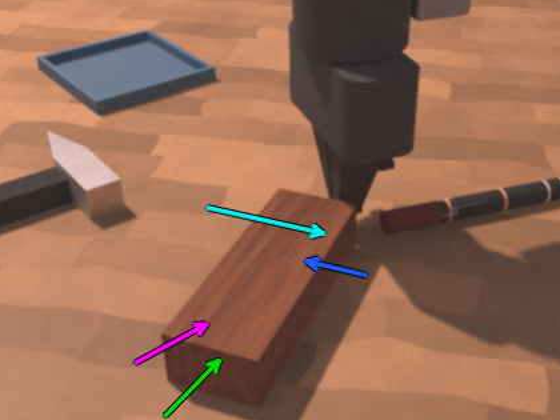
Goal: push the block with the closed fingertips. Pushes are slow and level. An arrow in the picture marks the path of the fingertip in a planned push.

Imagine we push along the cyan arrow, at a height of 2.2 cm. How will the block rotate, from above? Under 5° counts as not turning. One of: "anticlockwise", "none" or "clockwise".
clockwise
